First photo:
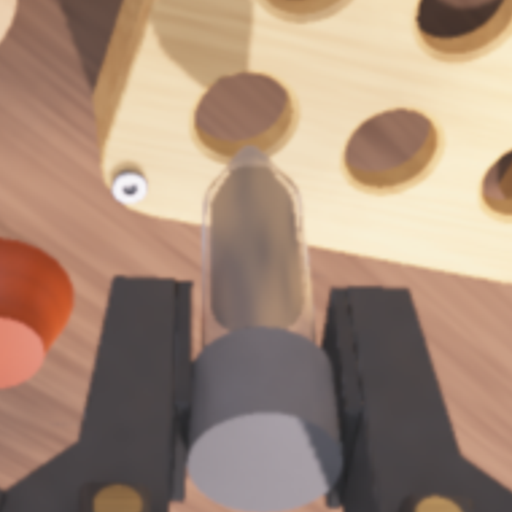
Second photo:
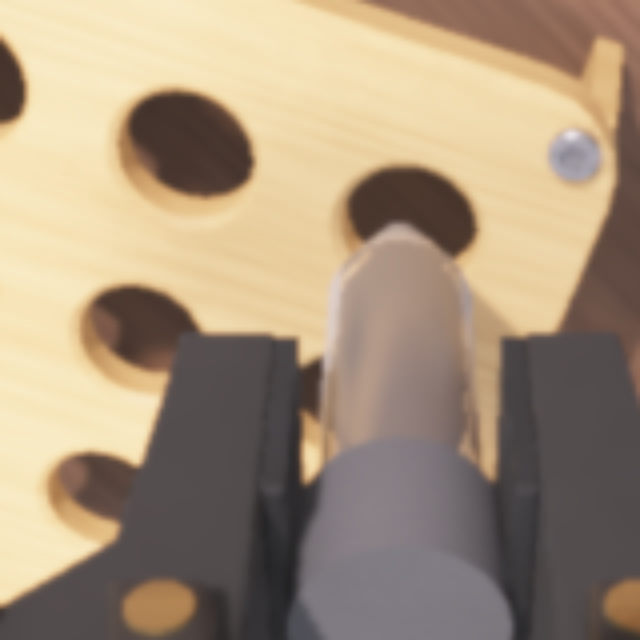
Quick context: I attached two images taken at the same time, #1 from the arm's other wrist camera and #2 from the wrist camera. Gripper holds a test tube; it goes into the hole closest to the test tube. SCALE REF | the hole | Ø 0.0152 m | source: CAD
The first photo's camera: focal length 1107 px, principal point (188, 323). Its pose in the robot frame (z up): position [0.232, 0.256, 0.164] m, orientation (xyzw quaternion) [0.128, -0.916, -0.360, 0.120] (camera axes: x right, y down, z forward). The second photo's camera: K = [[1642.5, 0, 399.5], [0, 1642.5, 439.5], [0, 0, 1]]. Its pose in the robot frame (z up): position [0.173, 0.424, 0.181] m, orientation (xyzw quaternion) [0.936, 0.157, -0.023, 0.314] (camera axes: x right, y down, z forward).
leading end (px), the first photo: (249, 155)
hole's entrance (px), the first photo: (244, 119)
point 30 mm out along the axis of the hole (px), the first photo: (282, 248)
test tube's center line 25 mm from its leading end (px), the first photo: (255, 263)
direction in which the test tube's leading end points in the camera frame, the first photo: [0.01, -0.68, 0.73]
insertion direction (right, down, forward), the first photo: [-0.13, -0.69, 0.71]
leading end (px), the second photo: (399, 237)
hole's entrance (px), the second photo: (407, 233)
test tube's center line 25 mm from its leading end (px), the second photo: (399, 373)
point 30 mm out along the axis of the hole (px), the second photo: (363, 388)
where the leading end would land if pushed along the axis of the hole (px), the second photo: (407, 212)
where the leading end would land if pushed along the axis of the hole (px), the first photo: (243, 133)
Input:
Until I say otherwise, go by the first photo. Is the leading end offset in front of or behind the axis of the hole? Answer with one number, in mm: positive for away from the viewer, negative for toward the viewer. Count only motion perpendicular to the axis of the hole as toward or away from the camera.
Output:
2
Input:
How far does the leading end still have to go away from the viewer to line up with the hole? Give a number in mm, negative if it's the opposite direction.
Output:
-2
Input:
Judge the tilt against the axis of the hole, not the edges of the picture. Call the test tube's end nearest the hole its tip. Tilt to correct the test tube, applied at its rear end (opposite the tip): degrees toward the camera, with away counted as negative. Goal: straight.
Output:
-3°
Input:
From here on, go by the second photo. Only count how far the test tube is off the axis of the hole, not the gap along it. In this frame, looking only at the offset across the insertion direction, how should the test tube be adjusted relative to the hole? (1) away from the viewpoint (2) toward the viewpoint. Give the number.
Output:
1
